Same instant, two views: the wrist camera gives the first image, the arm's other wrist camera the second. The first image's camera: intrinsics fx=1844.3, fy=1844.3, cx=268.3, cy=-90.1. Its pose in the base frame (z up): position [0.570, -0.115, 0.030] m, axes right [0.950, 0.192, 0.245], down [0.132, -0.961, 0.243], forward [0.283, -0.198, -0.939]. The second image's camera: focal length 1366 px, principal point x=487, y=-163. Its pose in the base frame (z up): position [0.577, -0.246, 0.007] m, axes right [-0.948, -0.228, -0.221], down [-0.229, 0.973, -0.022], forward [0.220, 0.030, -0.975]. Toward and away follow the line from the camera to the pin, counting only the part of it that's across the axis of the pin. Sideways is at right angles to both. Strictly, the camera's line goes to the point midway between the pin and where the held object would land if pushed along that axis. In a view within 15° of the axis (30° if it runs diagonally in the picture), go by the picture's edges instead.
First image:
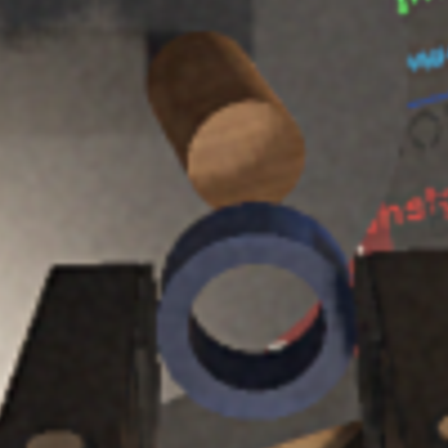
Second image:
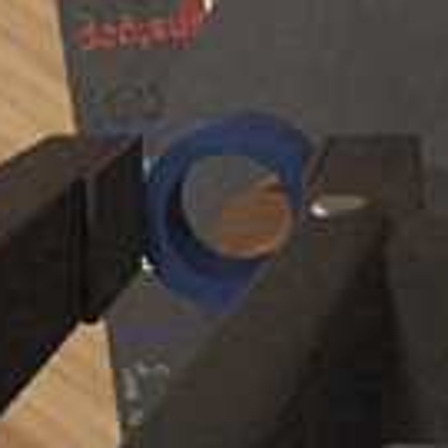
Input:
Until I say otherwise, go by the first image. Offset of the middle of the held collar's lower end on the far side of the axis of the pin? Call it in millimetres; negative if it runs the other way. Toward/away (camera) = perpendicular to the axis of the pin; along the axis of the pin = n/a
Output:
+7.2
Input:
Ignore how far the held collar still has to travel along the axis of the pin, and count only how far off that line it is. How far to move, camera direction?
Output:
7.2 mm toward the camera.
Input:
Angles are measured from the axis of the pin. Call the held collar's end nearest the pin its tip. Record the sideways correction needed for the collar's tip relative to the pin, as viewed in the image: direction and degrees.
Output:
Left, 11°
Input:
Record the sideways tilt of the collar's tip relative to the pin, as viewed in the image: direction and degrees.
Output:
Right, 11°
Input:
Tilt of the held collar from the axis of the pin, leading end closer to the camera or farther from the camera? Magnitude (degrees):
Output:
farther, 7 deg
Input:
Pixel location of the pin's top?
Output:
x=247, y=158
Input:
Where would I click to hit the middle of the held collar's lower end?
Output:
x=255, y=290
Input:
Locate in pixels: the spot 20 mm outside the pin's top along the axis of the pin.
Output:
x=293, y=230
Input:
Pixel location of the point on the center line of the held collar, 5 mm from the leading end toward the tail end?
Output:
x=256, y=311
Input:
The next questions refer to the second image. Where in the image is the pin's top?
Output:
x=264, y=244
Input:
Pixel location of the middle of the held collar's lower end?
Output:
x=242, y=196
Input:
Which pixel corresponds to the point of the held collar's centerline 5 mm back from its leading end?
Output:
x=234, y=208
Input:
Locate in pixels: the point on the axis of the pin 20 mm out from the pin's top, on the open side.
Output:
x=197, y=291
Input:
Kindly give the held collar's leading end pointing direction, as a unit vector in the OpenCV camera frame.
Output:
[0.00, 0.00, 1.00]
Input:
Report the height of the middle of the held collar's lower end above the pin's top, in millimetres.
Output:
13.6 mm
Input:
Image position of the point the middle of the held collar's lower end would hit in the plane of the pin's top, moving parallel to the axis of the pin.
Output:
x=284, y=171
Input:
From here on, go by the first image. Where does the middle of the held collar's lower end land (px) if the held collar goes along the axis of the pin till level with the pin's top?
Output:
x=226, y=238
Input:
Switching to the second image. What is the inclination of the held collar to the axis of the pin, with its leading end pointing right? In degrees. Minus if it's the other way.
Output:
-13
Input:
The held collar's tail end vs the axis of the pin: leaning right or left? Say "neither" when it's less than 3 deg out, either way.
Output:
right
